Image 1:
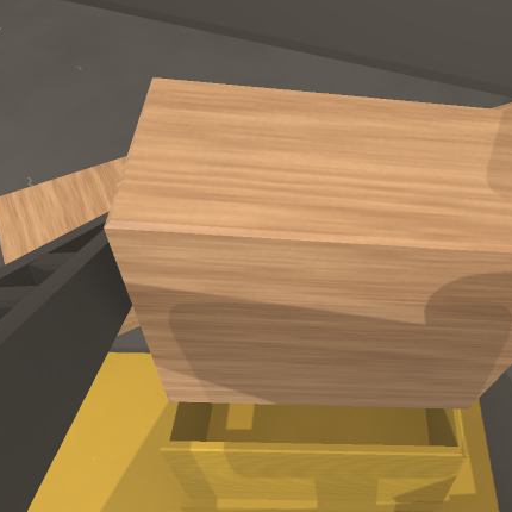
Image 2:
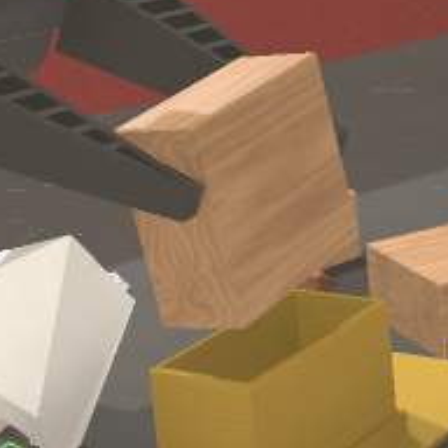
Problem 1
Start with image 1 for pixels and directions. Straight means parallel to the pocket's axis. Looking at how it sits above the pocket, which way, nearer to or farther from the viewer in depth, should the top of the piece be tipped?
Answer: Away from the viewer
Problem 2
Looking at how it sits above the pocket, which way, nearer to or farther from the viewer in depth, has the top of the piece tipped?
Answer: Toward the viewer
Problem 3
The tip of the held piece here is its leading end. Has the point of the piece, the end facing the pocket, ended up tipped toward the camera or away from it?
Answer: Away from it
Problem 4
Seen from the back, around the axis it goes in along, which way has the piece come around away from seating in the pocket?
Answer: Counterclockwise
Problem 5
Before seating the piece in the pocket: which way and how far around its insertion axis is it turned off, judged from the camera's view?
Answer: counterclockwise 2.1°
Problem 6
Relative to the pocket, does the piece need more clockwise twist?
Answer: Yes.
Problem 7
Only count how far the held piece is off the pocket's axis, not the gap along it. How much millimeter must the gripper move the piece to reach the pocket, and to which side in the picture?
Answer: 1 mm to the left
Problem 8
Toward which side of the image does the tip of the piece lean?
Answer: Left
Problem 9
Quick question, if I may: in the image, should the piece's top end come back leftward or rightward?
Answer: It should come back 6.0° leftward.
